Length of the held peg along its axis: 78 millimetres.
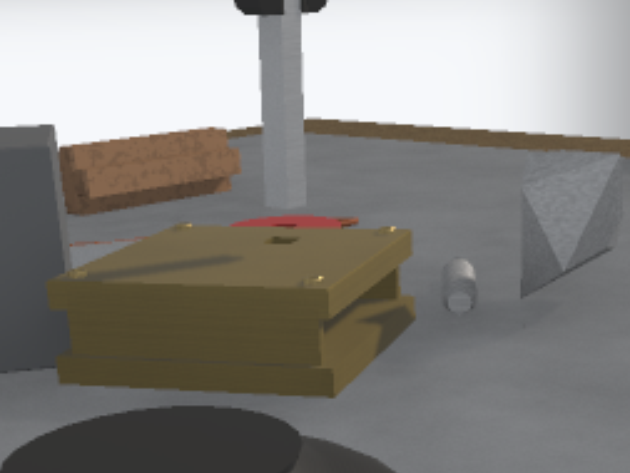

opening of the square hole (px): [281, 240]
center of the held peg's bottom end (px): [286, 205]
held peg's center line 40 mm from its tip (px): [280, 46]
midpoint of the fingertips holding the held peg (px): [282, 13]
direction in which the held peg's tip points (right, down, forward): [-0.01, 0.95, 0.32]
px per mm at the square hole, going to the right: 3.7
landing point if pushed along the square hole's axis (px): [289, 250]
